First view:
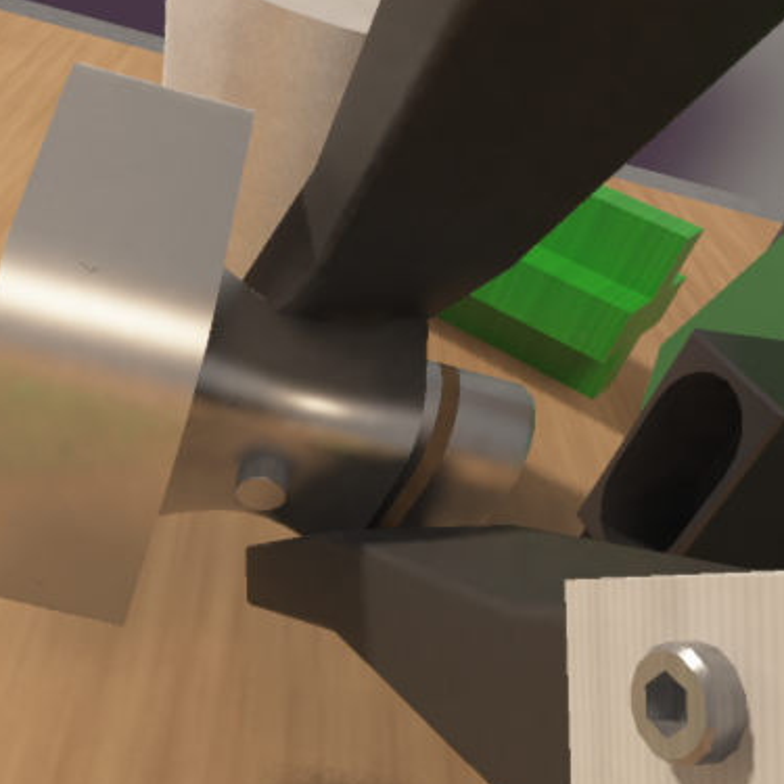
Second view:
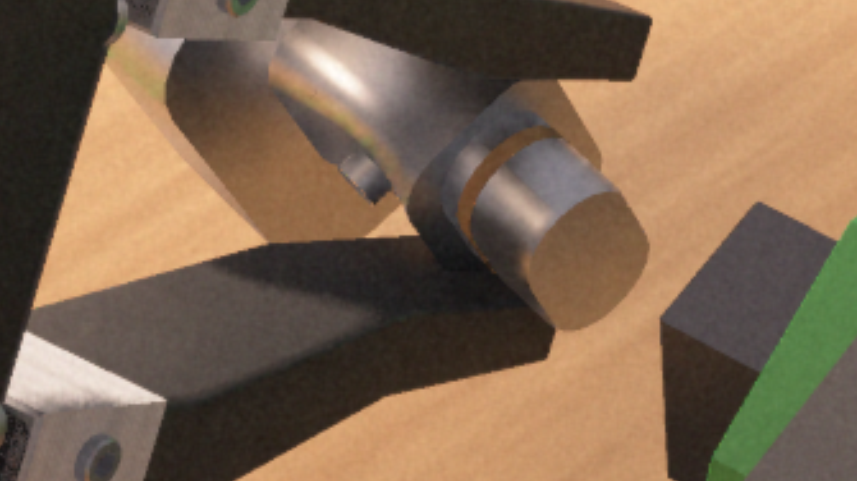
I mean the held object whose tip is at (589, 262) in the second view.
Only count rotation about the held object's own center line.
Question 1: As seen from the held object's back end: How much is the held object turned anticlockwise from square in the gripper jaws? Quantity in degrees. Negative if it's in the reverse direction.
30.7
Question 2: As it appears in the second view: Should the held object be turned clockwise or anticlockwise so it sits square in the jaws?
anticlockwise
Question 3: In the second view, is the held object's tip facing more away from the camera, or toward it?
toward
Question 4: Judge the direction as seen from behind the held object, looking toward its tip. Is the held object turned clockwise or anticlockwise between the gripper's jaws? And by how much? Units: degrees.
30.7° anticlockwise
